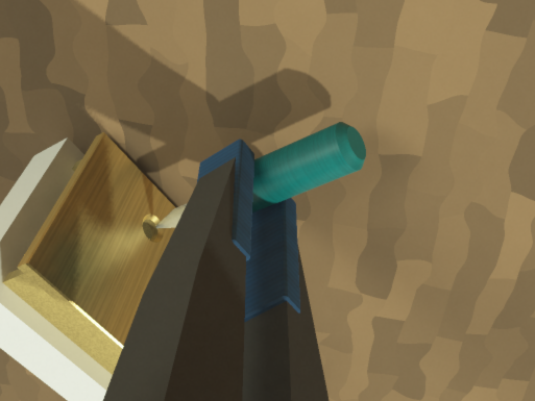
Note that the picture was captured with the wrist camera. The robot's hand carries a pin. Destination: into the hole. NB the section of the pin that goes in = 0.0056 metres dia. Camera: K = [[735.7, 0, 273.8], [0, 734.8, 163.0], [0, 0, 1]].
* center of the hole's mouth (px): [153, 228]
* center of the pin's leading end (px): [156, 226]
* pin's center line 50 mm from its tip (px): [299, 167]
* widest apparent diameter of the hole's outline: 22 px
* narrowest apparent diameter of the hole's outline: 14 px
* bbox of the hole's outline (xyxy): [145, 218, 160, 238]
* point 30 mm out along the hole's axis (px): [234, 194]
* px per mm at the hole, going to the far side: 2.3
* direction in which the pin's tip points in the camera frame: [-0.80, 0.35, 0.49]
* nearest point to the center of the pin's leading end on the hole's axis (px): [156, 226]
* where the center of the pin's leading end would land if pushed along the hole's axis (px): [153, 228]
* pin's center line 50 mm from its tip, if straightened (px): [299, 167]
